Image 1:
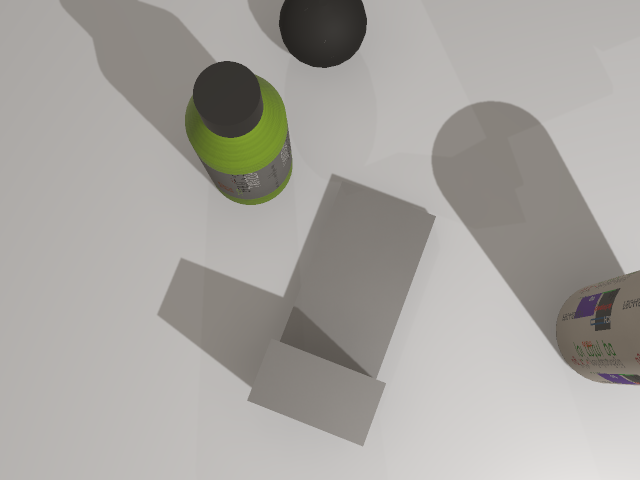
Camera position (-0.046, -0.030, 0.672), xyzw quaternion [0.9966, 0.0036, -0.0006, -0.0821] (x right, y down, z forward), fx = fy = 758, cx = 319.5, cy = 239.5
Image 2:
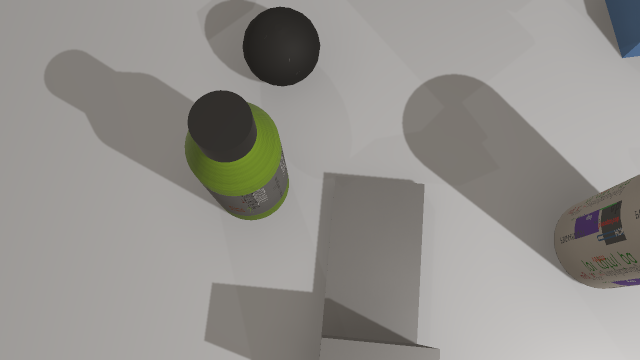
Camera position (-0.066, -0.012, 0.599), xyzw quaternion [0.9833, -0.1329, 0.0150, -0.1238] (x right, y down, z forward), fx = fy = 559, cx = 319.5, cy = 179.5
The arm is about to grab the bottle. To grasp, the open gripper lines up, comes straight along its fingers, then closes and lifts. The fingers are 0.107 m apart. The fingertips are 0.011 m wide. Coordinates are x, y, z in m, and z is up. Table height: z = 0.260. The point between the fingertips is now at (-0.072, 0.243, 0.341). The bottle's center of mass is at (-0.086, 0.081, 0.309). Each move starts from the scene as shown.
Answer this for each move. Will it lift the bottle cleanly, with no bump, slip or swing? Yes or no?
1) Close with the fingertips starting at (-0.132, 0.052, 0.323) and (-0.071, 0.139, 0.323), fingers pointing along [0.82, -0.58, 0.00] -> No
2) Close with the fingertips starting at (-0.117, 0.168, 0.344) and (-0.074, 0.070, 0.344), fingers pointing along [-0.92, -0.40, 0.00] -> No
